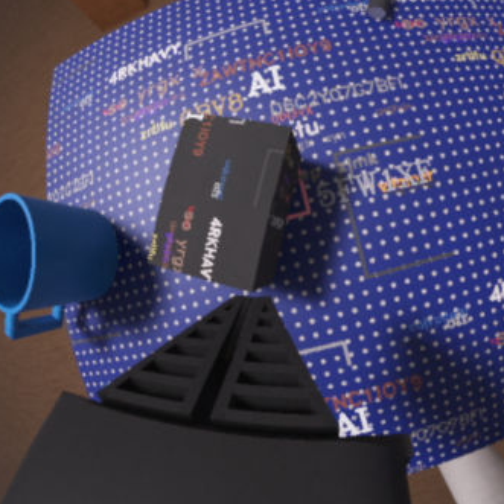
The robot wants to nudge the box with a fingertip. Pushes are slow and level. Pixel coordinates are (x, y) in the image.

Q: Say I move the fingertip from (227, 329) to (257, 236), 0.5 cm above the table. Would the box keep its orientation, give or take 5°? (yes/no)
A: no
